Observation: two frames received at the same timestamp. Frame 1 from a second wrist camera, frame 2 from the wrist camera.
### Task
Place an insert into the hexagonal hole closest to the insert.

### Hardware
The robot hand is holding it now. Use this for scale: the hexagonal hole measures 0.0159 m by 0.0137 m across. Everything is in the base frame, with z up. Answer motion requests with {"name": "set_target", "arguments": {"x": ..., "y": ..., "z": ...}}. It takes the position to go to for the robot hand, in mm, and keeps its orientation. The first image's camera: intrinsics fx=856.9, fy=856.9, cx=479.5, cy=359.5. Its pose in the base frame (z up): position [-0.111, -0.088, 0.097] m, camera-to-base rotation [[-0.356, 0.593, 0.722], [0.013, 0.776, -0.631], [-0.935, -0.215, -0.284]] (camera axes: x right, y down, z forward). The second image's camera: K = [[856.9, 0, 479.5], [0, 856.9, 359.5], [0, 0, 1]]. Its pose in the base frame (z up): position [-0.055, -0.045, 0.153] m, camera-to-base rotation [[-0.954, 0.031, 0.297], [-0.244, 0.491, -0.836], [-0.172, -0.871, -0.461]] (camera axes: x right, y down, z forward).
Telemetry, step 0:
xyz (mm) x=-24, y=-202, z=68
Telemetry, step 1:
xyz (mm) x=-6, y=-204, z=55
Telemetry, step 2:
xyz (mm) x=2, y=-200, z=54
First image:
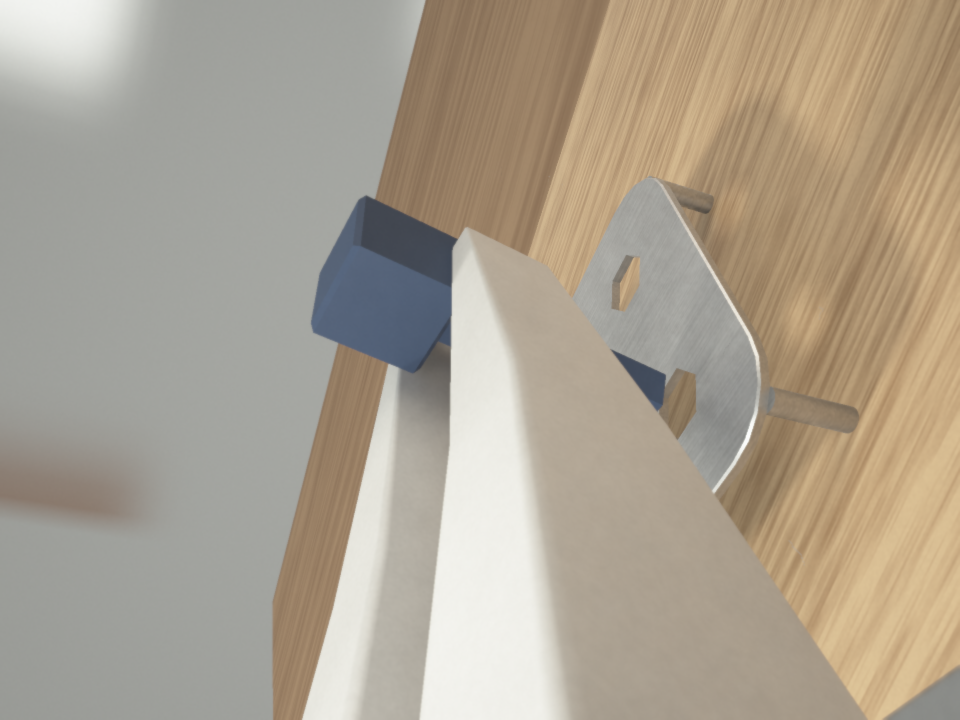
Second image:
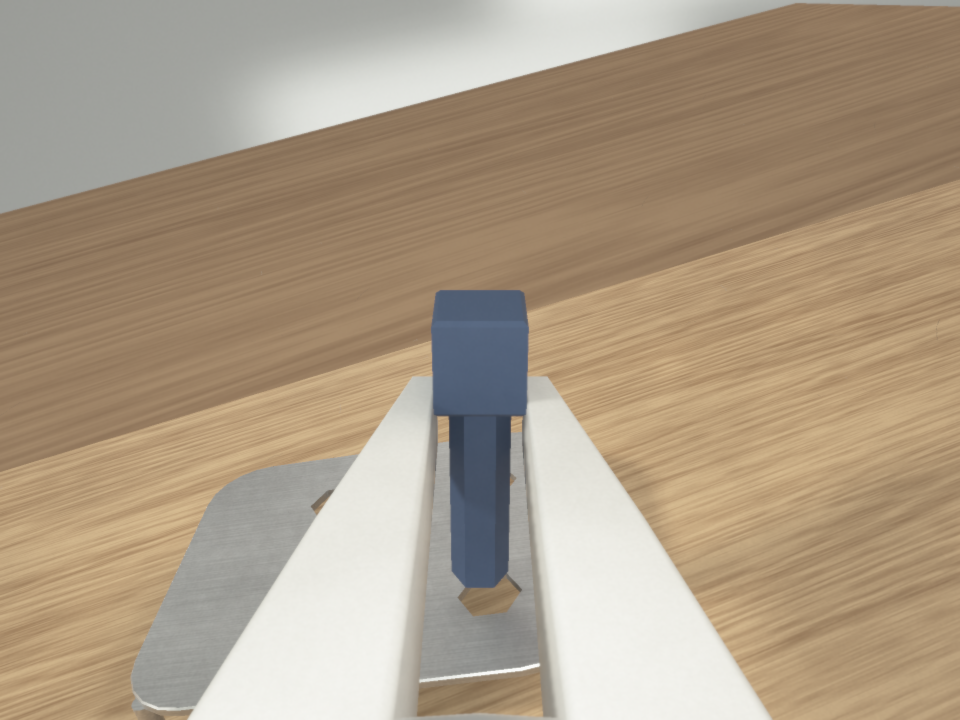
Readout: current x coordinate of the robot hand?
2
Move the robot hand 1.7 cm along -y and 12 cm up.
{"name": "set_target", "arguments": {"x": 2, "y": -217, "z": 174}}
